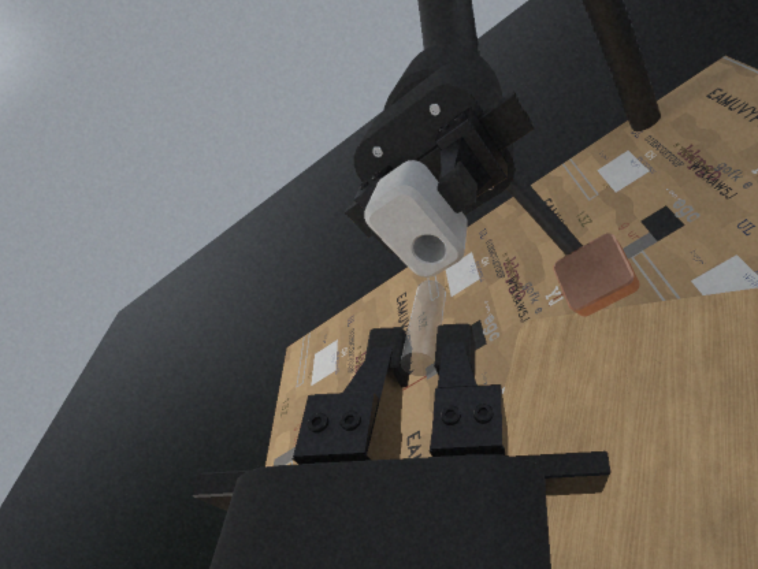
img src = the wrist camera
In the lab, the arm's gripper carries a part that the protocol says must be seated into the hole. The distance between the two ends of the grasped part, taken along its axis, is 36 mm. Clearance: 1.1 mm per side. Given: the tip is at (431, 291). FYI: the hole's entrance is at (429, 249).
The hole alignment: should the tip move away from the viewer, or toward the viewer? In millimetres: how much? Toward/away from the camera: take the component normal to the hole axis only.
2.6 mm toward

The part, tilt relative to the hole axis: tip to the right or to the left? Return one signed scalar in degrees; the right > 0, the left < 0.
0
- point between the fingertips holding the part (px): (424, 337)
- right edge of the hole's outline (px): (445, 253)
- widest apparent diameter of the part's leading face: 26 px
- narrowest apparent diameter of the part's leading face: 20 px
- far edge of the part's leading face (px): (429, 301)
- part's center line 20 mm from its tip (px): (424, 329)
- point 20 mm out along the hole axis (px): (422, 280)
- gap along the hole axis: 21.4 mm
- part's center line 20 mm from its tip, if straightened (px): (424, 329)
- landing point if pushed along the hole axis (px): (437, 257)
